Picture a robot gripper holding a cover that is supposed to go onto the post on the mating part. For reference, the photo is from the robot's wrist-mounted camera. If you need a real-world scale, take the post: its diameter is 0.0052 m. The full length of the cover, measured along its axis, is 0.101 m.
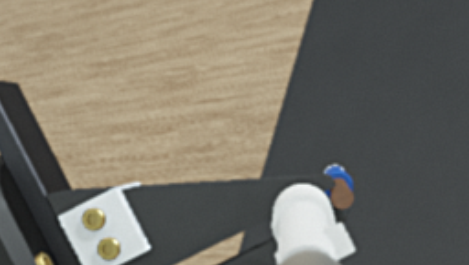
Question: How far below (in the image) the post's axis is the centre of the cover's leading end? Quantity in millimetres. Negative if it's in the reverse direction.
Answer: +3.4
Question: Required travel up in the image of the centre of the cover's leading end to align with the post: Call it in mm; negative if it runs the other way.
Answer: +3.4
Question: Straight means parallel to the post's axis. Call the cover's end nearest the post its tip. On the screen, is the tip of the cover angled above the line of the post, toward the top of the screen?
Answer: Yes
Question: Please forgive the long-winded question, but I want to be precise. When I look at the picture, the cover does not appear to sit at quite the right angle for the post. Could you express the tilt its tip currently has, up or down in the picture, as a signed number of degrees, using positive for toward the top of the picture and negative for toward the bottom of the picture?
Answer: +5.5°
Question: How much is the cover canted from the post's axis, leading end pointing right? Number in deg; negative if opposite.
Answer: -2.5
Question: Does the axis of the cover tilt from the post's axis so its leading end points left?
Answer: yes
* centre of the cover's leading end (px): x=302, y=212
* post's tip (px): x=342, y=197
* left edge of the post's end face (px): x=330, y=197
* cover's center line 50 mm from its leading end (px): x=307, y=261
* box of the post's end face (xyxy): [330, 186, 353, 208]
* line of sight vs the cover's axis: 9.7°
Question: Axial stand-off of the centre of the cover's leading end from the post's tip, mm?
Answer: Unclear from nearly end-on: roughly 0 to 17 mm. A side view would help.
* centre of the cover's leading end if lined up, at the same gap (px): x=342, y=197
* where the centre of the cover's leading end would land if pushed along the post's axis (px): x=302, y=212
